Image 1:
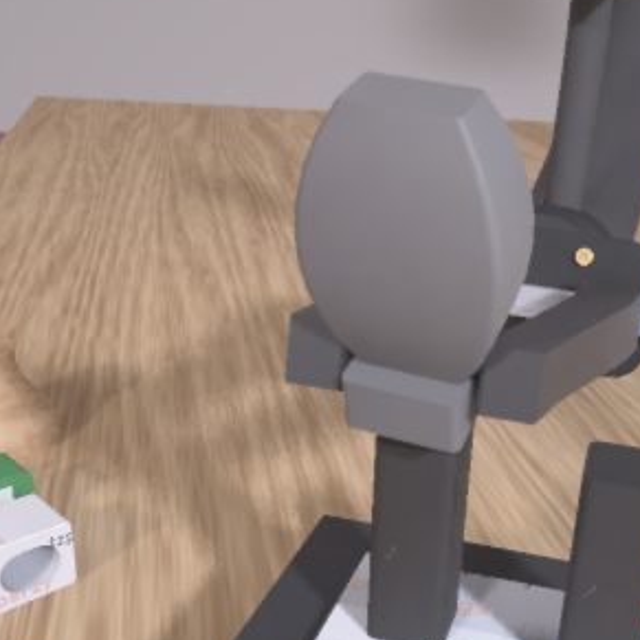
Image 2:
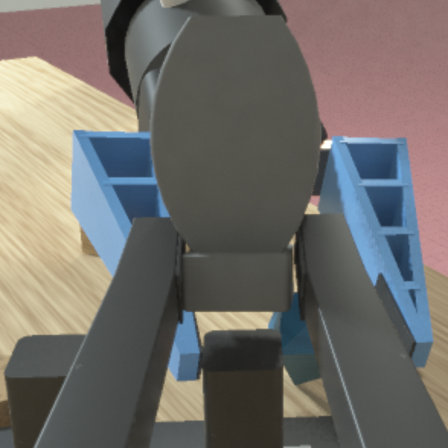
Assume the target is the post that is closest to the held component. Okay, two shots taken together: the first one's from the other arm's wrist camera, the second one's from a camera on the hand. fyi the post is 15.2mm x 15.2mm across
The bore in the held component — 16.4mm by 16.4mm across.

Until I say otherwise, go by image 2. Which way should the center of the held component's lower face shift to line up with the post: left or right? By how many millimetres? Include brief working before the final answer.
Leading end at (241, 302), post at (242, 349)
Gap along the axis ≈ 7.6 mm
Pushed straight on, it lands at (241, 336)
Its miss has a component of 0.8 px left
Scale that way ≈ 5.15 px/mm
Offset = 0.8 / 5.15 = 0.2 mm
Answer: 0.2 mm right
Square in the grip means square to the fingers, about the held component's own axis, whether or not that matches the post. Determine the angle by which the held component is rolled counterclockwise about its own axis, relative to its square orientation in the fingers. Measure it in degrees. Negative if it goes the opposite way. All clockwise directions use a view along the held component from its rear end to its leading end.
-6
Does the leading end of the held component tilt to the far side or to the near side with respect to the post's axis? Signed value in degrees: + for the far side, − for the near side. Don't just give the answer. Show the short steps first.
If it were straight, the held component would be seen about 62° from end-on
It's seen about 80° from end-on
Its rear end leans 80 - 62 = 18° to the far side, so its leading end points to the near side
Answer: -18
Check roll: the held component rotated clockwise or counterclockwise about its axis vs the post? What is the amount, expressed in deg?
6 degrees clockwise
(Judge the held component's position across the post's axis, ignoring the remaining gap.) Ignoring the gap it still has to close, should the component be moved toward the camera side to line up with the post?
Yes
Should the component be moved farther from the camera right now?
No
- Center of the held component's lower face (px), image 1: (422, 402)
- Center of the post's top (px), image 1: (426, 430)
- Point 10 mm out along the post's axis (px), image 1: (430, 378)
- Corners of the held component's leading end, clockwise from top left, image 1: (391, 354), (496, 379), (458, 456), (343, 427)
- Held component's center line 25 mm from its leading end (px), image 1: (418, 279)
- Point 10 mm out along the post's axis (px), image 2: (241, 303)
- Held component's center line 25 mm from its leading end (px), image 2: (239, 172)
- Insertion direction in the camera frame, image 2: [-0.01, 0.92, 0.38]
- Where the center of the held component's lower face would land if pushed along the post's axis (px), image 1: (420, 442)
